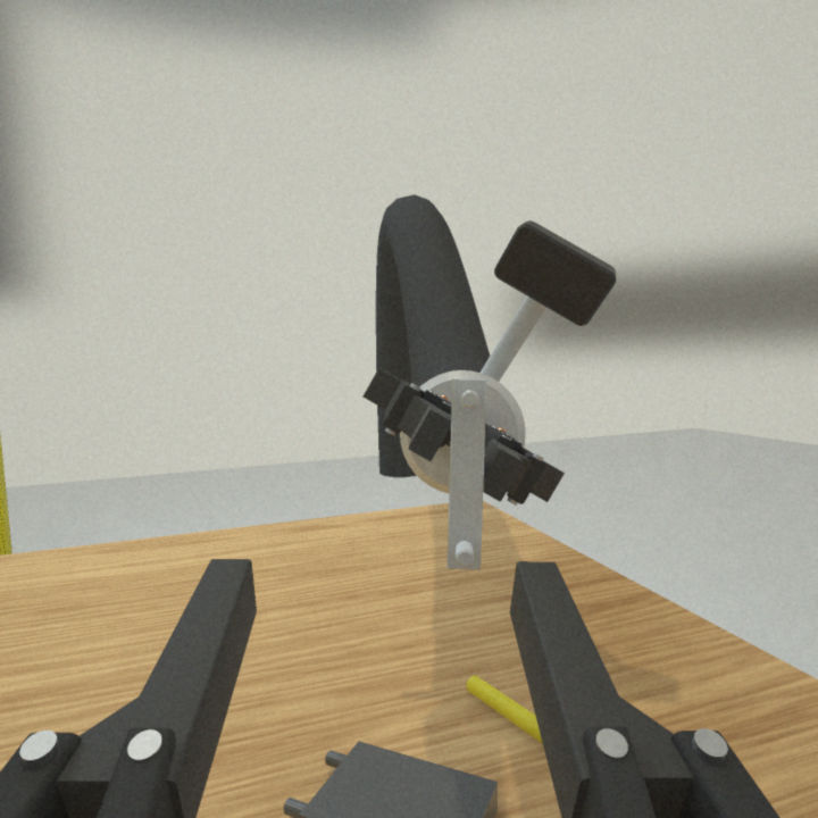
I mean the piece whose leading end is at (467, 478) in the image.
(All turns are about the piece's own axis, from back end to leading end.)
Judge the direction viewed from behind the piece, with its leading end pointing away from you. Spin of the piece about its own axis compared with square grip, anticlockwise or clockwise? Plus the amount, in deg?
28° clockwise

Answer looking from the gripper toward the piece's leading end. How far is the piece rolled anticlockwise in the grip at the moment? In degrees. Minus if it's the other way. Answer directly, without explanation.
-28
